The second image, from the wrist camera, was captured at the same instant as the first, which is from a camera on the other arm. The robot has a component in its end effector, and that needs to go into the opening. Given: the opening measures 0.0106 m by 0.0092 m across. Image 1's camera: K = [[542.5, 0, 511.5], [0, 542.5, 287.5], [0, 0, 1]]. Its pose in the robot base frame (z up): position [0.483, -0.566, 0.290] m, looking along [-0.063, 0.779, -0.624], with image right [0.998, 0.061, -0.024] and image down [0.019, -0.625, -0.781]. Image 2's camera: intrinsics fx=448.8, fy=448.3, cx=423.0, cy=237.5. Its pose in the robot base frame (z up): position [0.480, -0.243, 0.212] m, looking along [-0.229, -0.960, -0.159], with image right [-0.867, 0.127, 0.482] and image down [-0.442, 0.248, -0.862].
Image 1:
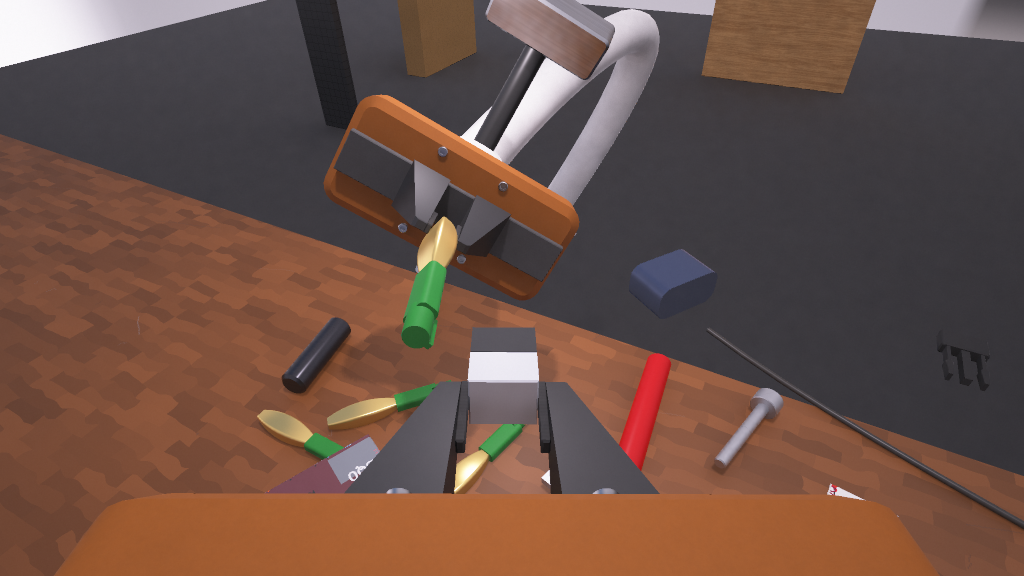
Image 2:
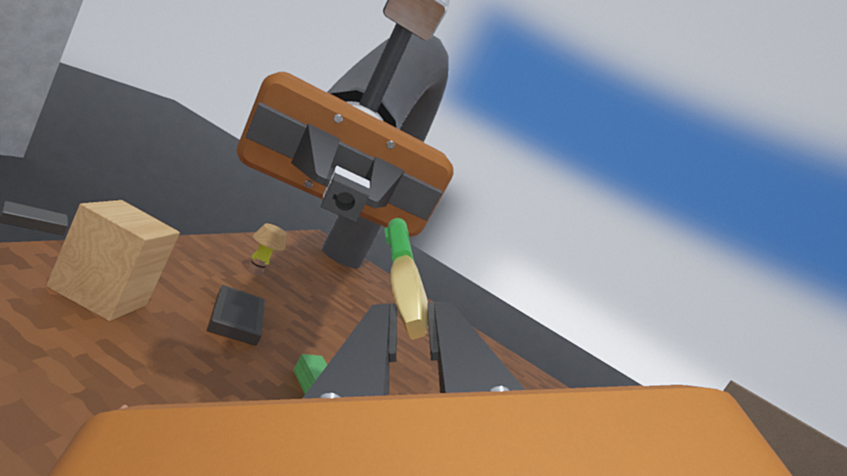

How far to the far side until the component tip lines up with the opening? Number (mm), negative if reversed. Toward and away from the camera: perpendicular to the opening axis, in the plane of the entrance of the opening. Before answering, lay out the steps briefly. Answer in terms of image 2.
Image 2: tip at [397, 226], opening at [345, 201]
Image 1: tip at [415, 337], opening at [503, 347]
Let g be the gap along the axis, d the offset away from image 2's camera, and s the offset to the right in image 2
s ≈ 23.8 mm
In image 2 it looks 8.7 mm out along the axis: 0.33 g + 0.93 d - 0.16 s = 8.7
In image 1 it looks 3.0 mm out along the axis: 0.6 g - 0.71 d + 0.37 s = 3.0
Solving: g = 4.4 mm, d = 11.9 mm
Answer: -11.9

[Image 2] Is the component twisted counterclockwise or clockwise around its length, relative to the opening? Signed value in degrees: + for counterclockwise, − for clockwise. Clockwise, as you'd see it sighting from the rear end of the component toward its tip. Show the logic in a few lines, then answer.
Across its tip, its midline runs from [387, 229] to [407, 223]
Matched to the opening, that would run from [388, 222] to [406, 230]
So it's rolled about 43° counterclockwise
Answer: 43

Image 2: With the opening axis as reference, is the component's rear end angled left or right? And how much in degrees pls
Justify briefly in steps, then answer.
Tip at [397, 226]
50 mm back along its center line: [406, 277]
If it were straight, that would be at [406, 277]
The difference has a component of 0.0 px right
At about 2.69 px/mm, that's 0.0 / 2.69 = 0.0 mm
Its rear end leans asin(0.0 / 50) = 0° that way
Answer: 0 degrees
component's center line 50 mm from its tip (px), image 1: [434, 260]
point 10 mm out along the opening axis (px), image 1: [503, 328]
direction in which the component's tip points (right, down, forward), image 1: [0.01, 0.51, -0.86]
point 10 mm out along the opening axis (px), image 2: [344, 208]
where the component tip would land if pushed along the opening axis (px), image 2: [396, 223]
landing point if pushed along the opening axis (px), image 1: [413, 345]
